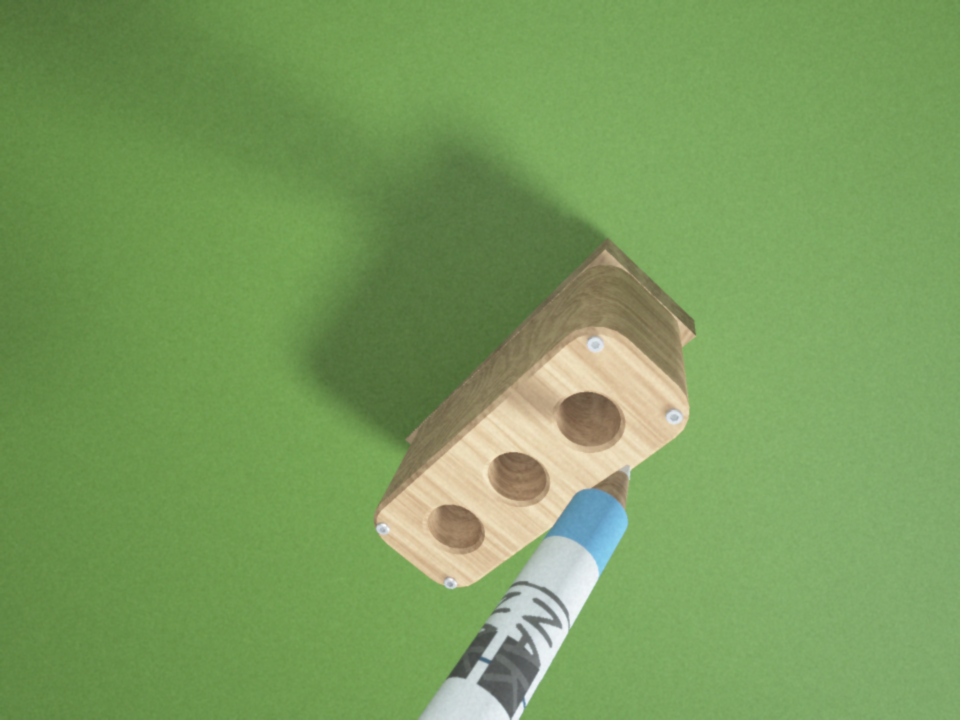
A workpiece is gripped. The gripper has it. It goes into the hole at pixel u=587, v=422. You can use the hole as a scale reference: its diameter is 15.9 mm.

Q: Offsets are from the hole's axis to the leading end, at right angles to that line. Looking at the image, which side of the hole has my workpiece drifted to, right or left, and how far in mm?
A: Right, 10.4 mm
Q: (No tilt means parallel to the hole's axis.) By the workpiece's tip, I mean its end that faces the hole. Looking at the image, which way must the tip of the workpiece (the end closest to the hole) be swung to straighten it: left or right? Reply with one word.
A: left
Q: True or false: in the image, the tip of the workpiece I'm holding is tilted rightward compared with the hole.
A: True
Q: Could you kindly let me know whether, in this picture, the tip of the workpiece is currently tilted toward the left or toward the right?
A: The tip is tilted toward the right.
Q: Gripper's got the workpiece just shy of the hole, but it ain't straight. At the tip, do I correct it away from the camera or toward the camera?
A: Away
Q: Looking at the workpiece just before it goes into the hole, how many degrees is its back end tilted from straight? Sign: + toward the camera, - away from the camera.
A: -2.7°
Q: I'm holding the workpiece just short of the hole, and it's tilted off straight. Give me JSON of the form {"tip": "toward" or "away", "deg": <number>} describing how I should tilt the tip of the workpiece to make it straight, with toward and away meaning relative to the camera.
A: {"tip": "away", "deg": 2.7}
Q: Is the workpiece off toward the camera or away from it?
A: away
